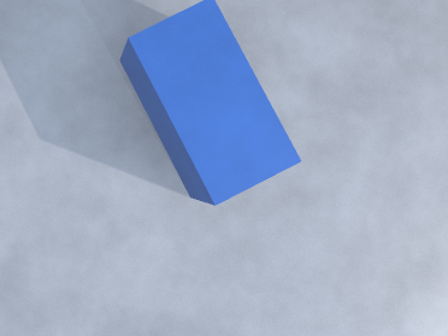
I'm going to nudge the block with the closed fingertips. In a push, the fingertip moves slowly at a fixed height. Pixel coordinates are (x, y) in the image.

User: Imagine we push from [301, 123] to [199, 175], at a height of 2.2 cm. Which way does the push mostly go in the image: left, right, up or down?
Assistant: left

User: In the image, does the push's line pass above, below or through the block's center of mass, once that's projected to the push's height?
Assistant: Below it

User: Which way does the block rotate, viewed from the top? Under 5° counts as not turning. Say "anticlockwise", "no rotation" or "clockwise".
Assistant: clockwise
